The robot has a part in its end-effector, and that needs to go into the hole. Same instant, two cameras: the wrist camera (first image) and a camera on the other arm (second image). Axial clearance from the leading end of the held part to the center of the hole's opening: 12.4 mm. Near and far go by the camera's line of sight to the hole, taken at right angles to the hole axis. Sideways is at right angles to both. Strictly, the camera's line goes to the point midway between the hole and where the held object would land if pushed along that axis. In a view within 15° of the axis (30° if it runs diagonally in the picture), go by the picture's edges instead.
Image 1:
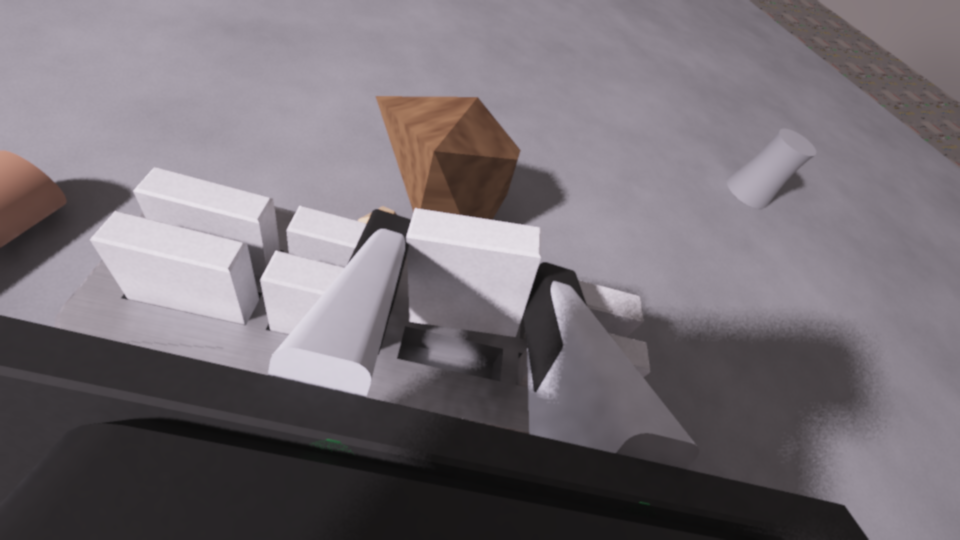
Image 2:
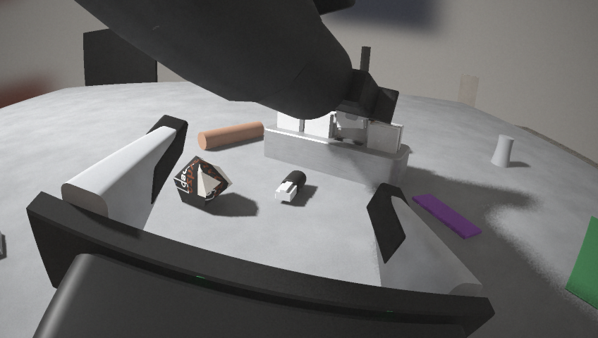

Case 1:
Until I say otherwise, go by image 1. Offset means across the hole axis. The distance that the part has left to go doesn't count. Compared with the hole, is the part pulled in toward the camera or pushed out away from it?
Pushed out
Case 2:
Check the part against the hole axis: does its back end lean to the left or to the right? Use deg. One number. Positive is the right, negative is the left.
-10
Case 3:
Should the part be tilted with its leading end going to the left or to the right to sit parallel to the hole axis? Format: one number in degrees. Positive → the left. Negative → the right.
+10
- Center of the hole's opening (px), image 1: (452, 353)
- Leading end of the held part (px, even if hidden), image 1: (464, 316)
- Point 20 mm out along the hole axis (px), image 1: (470, 316)
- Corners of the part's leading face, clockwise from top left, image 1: (418, 298), (514, 312), (513, 335), (412, 321)
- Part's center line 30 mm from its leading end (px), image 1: (475, 235)
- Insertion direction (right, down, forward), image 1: [-0.28, 0.58, 0.76]
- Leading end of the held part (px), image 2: (351, 127)
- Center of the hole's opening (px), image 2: (348, 141)
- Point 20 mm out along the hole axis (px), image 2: (351, 120)
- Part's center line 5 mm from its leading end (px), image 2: (351, 122)
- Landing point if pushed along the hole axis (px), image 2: (350, 140)
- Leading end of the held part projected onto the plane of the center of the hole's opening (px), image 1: (454, 339)
